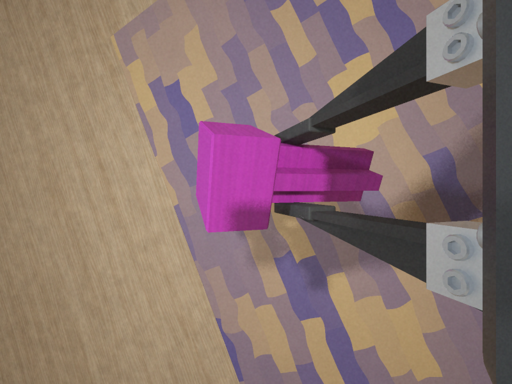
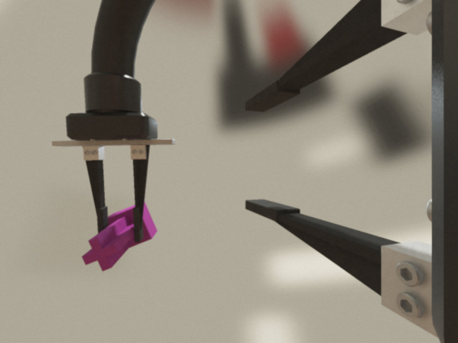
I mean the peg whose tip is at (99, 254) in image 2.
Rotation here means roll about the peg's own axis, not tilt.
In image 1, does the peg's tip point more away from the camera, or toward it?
Away

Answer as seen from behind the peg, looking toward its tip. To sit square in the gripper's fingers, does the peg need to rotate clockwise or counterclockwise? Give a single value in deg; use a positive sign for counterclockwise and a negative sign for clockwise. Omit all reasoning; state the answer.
20
